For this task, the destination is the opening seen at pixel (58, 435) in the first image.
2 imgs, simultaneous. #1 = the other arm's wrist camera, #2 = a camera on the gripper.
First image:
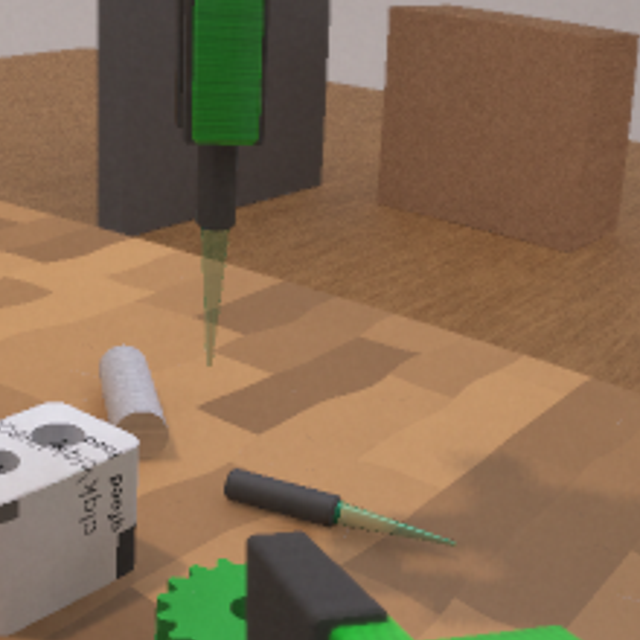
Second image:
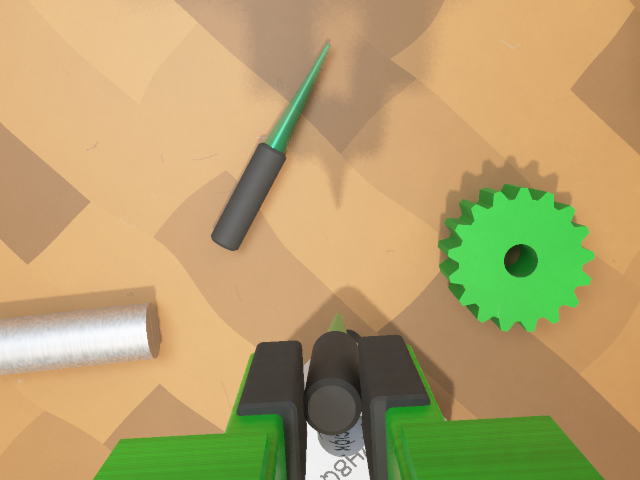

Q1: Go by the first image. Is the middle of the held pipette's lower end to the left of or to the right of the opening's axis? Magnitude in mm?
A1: Right, 38.5 mm
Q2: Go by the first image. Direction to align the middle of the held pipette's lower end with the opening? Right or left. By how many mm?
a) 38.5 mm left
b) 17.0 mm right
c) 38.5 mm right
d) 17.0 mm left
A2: a
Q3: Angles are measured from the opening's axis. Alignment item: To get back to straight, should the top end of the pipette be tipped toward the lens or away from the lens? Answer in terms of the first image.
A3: The top end should be tipped 2° toward the lens.
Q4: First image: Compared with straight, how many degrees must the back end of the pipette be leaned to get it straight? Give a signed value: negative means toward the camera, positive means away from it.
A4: -2°
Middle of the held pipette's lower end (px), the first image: (209,365)
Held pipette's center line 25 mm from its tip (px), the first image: (213,271)
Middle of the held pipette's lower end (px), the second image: (338,315)
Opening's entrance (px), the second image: (342,432)
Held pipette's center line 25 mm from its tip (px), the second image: (336,339)
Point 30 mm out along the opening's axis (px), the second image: (344,476)
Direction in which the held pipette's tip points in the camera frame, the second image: [0.04, -0.12, 0.99]
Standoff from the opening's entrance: 19.9 mm
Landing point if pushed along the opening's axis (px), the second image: (337,300)
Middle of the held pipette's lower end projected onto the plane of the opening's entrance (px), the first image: (205,436)
